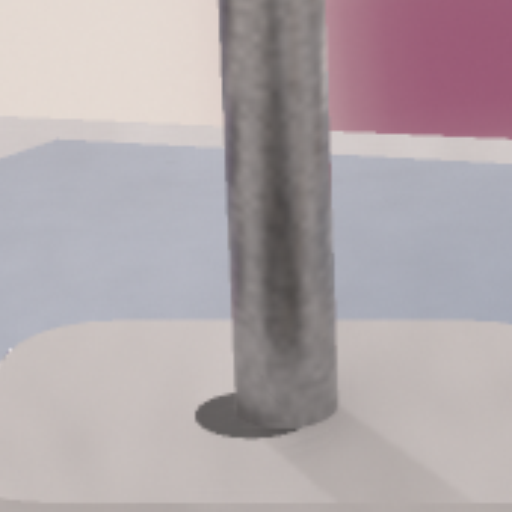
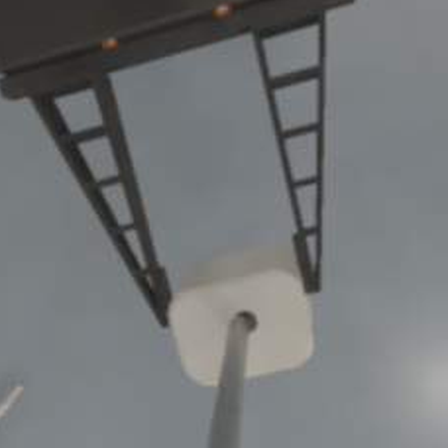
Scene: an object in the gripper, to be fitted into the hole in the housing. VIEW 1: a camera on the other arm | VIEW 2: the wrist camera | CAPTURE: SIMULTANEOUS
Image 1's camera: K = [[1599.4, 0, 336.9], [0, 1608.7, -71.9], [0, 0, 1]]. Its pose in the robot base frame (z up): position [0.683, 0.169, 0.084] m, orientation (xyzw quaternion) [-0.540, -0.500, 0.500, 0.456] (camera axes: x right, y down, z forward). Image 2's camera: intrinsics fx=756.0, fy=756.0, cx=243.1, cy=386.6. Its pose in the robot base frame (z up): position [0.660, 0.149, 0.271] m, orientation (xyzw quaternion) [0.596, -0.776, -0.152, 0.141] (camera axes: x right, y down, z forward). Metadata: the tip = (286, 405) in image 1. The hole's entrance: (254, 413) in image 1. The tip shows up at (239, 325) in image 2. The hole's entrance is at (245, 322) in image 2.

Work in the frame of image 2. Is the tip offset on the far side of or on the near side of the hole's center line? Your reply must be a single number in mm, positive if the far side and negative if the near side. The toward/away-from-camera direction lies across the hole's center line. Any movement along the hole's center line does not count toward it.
1.3
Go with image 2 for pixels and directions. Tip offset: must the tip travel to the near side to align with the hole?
Yes
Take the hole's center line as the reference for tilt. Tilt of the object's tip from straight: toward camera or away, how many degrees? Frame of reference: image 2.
Away, 4°
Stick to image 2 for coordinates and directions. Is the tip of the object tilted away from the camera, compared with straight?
Yes
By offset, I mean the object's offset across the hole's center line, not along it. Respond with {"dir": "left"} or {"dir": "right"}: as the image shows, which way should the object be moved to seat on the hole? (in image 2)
{"dir": "right"}
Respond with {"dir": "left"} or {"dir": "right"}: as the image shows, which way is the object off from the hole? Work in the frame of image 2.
{"dir": "left"}
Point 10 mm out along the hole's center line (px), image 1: (253, 263)
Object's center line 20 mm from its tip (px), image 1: (275, 106)
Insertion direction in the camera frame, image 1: [0.00, 1.00, 0.10]
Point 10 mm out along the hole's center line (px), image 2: (243, 333)
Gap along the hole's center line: 0.4 mm
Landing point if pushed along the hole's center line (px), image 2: (239, 325)
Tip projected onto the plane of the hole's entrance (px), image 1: (286, 410)
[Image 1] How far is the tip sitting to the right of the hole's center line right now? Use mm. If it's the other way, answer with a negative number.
2.1
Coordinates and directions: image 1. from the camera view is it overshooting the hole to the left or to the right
to the right
